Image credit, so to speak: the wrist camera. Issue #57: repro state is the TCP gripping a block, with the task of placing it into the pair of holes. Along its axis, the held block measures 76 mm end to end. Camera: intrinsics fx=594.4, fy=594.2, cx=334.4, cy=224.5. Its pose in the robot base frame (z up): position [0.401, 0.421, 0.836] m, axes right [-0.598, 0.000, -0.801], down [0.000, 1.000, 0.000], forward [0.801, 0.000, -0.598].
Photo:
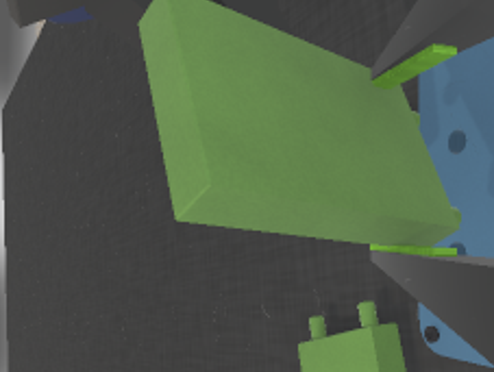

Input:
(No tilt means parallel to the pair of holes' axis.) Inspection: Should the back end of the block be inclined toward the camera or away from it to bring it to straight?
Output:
The back end should be inclined 7° away from the camera.
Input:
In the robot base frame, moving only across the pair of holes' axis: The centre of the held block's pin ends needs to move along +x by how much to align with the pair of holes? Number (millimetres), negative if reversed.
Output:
0
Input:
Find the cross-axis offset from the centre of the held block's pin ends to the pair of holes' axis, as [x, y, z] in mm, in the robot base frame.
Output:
[0.2, 7.5, 0.0]
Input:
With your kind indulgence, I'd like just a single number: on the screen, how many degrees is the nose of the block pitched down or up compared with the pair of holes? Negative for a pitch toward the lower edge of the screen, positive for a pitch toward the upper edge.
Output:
-7°
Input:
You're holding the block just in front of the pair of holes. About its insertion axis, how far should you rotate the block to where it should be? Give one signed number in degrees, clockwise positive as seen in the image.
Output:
+30°
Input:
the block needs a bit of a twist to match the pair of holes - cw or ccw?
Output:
cw
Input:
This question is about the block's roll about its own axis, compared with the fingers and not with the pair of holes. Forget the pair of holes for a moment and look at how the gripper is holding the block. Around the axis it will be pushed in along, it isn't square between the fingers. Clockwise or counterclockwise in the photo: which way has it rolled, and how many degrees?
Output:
counterclockwise, 29 degrees
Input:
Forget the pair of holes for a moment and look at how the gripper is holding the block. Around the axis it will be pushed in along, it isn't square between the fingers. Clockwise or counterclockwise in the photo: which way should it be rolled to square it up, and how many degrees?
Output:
clockwise, 29 degrees
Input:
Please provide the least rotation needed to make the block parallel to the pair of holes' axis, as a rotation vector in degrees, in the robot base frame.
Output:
[-6, 7, 0]
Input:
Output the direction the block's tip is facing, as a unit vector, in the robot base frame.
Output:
[0.13, 0.10, -0.99]
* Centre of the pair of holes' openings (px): [456, 197]
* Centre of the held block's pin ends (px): [432, 168]
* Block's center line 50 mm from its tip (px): [286, 127]
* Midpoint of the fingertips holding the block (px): [380, 166]
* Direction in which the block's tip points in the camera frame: [0.71, 0.10, 0.69]
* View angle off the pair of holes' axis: 42 degrees
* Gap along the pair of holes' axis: 10 mm
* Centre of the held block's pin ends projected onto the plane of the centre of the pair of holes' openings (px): [457, 170]
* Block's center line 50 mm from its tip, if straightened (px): [267, 155]
